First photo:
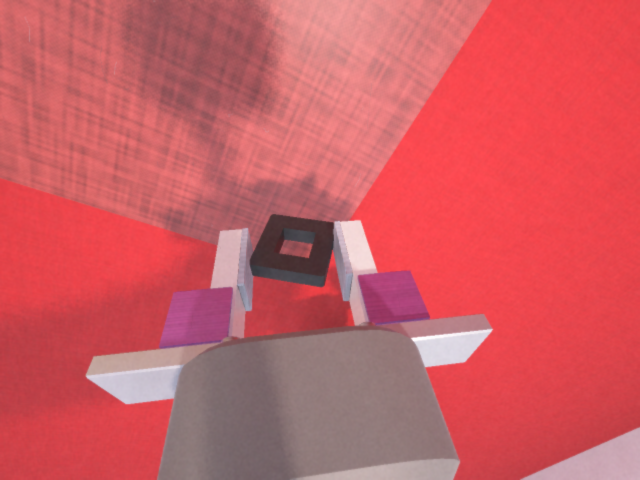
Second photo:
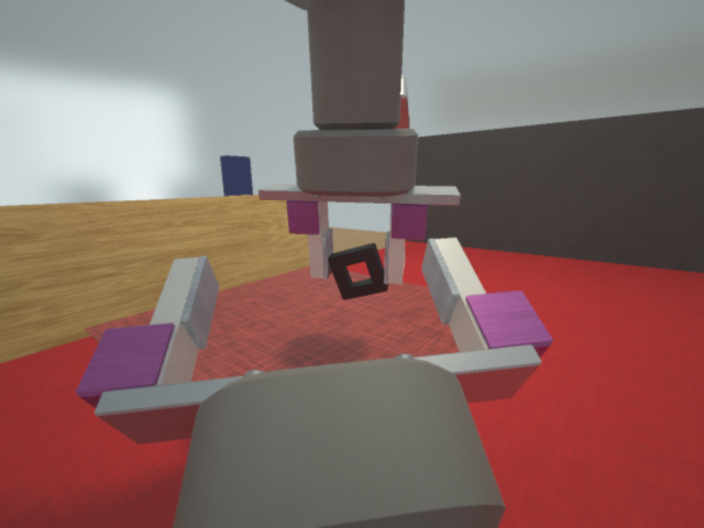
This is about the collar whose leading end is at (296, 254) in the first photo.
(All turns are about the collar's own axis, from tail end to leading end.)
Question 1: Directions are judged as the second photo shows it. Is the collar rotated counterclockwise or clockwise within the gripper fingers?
counterclockwise
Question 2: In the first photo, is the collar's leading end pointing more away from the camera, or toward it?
away
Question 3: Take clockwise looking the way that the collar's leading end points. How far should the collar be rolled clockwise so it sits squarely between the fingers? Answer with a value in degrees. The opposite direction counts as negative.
-18
